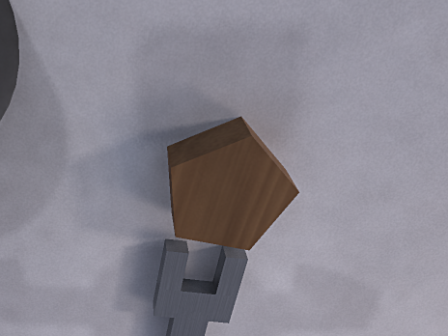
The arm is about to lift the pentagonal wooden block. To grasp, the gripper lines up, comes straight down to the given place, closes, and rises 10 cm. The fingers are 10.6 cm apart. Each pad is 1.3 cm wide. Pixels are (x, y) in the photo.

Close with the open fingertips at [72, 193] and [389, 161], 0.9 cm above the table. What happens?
It's held firmly, and lifts cleanly.
